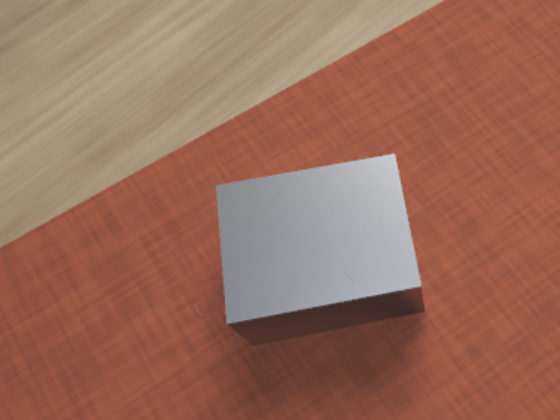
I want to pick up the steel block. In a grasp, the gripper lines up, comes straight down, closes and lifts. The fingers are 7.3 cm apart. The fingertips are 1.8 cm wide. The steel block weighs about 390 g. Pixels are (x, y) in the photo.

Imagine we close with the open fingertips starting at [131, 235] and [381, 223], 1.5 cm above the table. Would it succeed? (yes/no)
no
